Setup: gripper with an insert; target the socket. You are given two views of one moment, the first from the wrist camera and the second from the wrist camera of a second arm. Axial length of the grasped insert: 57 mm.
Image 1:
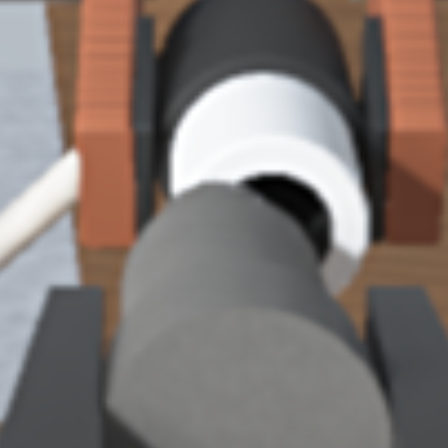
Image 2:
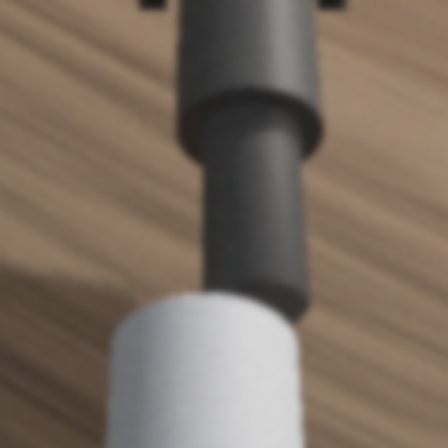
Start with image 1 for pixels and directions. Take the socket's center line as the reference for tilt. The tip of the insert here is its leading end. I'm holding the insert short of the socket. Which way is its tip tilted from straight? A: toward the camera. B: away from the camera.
B
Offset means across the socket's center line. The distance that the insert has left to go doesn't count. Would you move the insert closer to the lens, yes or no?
No
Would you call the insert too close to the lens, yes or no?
Yes
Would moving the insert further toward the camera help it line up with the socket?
No
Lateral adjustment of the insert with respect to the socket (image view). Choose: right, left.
Right
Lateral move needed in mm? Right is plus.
4.3 mm
